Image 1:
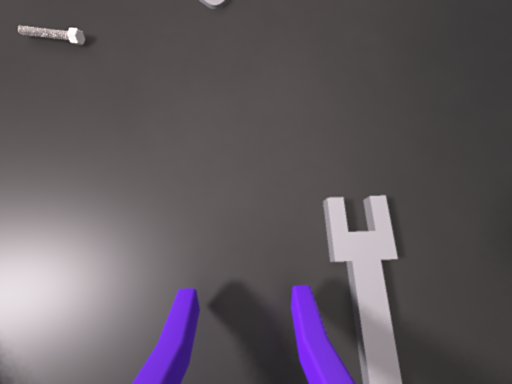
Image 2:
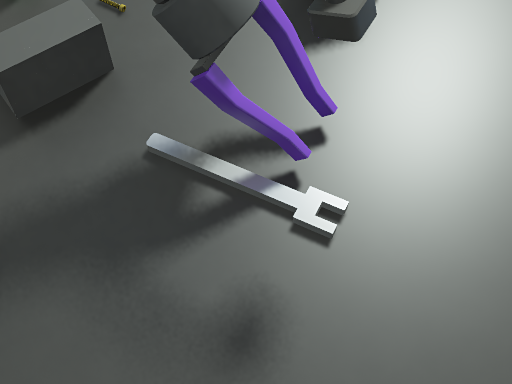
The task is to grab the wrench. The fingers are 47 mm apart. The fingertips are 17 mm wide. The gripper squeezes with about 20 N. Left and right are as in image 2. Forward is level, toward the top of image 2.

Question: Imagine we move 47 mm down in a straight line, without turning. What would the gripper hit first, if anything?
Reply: The table
